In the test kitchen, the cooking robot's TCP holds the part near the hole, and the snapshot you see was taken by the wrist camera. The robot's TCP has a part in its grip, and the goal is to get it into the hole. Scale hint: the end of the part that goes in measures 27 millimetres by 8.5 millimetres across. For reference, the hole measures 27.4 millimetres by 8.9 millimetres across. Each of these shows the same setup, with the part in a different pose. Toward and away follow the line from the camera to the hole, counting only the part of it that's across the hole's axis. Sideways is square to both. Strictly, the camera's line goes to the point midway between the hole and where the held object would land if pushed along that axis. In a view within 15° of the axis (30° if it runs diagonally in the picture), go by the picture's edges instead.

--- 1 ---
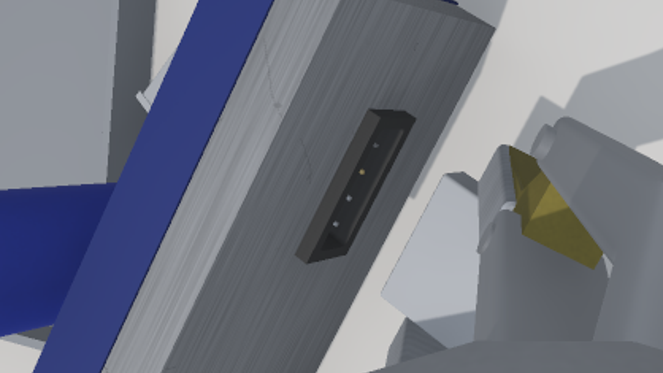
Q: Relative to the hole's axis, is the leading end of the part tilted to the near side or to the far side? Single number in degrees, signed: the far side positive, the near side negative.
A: 0
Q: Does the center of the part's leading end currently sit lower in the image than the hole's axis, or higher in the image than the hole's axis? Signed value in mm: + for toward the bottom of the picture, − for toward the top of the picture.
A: 0.0
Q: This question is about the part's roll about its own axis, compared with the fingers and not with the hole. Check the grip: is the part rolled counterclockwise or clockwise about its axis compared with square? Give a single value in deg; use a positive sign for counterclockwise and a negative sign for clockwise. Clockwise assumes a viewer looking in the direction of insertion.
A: 0
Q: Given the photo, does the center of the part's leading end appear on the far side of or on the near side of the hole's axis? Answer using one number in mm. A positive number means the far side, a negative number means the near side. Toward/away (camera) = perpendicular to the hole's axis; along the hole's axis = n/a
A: 0.0
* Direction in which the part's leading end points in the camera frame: [-0.78, -0.50, 0.38]

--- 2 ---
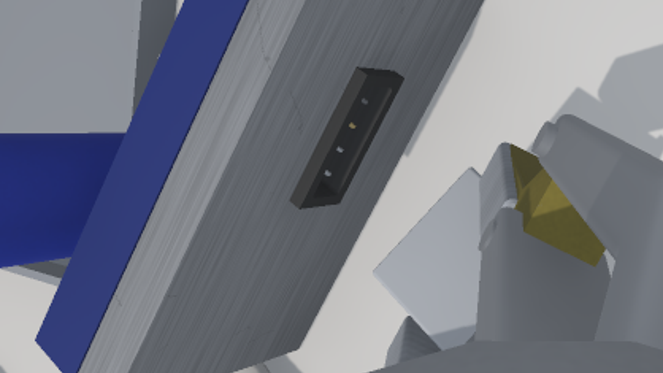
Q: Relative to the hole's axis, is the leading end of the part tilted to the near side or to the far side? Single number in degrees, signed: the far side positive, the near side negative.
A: 4
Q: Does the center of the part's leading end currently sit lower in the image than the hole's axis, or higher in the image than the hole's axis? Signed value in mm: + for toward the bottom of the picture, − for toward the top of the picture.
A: 3.4
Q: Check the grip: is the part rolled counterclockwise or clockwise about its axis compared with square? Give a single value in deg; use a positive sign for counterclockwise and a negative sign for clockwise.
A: -20
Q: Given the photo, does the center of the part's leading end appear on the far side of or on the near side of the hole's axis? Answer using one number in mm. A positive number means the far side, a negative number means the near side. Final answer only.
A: -7.0
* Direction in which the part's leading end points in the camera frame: [-0.66, -0.57, 0.48]

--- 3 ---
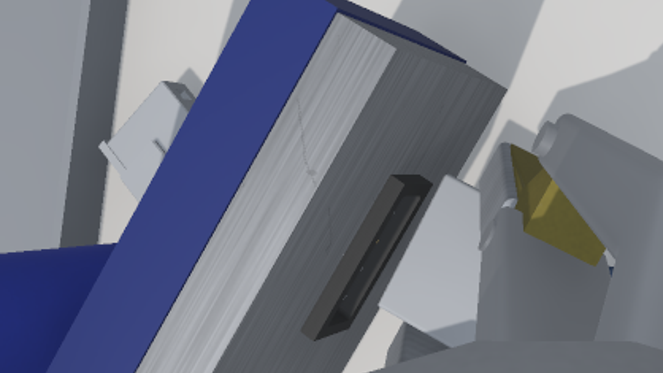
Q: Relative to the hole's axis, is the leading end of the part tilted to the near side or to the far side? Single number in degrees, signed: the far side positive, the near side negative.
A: -3
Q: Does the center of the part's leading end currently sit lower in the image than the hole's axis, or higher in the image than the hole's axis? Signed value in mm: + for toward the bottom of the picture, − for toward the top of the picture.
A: -7.4
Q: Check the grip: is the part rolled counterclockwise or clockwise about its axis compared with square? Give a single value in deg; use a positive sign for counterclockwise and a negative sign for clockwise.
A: -15
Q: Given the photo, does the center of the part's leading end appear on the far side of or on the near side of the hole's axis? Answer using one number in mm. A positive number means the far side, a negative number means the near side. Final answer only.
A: 4.0
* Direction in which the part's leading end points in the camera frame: [-0.87, -0.43, 0.23]

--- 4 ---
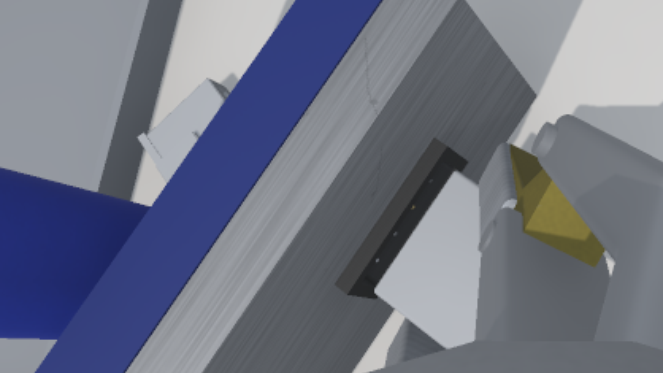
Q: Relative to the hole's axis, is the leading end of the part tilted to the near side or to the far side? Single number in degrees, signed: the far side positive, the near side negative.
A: 0
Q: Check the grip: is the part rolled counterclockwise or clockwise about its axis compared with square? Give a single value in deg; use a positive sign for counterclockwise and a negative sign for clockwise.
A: -16
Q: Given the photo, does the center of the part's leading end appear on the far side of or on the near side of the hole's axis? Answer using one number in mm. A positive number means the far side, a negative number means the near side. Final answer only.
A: -0.2
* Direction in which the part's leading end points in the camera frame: [-0.78, -0.50, 0.38]

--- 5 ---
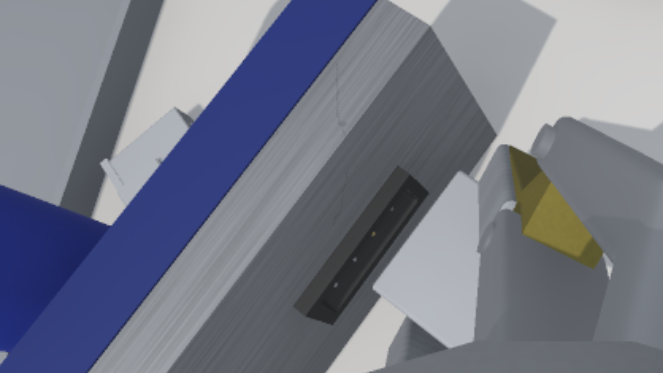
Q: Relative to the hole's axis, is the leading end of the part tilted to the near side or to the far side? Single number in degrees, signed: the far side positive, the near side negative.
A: 0
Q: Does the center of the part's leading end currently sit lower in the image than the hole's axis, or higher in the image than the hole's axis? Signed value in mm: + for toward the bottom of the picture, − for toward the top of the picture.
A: -8.5
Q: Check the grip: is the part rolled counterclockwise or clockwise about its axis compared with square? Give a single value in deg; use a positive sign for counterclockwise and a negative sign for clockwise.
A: -24
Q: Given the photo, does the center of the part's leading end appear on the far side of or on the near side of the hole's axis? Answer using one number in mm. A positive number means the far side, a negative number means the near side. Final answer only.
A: -4.2
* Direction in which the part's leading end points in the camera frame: [-0.78, -0.50, 0.38]

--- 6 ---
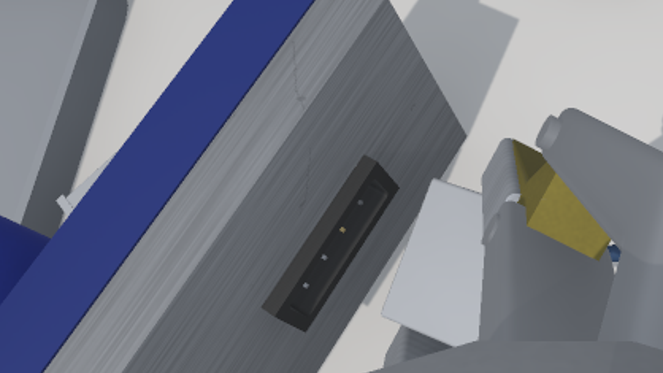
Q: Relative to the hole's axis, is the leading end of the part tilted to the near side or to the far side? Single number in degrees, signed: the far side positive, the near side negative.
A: 4
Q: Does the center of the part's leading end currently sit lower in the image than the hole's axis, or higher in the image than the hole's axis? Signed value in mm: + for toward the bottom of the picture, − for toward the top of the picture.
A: -6.8
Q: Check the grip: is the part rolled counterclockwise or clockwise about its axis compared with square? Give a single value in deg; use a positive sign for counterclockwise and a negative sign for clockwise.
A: -16
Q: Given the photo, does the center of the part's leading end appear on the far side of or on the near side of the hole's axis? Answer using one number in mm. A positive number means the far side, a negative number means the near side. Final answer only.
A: 6.9
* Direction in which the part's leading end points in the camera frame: [-0.87, -0.25, 0.43]

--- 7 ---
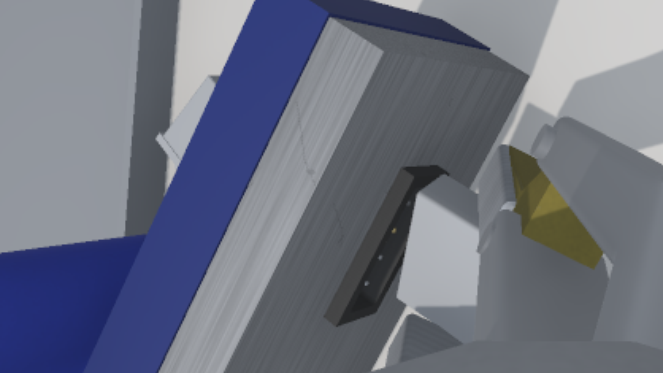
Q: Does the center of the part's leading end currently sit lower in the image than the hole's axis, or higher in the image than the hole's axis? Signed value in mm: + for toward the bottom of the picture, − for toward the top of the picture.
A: -4.5
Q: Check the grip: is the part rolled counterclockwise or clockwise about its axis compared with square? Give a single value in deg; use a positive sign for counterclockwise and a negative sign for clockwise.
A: 26
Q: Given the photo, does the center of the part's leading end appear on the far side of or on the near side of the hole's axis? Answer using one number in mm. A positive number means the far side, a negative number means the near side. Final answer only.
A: 0.9
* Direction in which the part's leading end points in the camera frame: [-0.81, -0.45, 0.39]

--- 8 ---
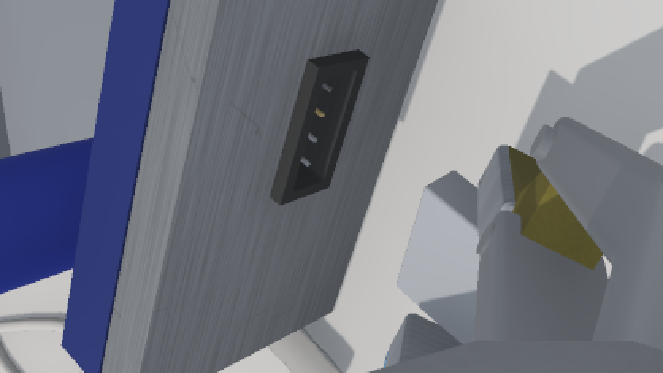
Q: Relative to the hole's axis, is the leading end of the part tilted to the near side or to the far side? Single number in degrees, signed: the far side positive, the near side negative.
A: -1
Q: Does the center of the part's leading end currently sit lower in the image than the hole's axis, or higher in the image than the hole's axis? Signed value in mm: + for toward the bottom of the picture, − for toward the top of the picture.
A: 2.8
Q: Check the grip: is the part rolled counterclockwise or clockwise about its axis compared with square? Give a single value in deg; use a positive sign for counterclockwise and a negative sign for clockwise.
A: 26
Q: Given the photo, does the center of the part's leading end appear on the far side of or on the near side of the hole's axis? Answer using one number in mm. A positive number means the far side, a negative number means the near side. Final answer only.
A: 3.4
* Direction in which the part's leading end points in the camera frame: [-0.73, -0.54, 0.41]
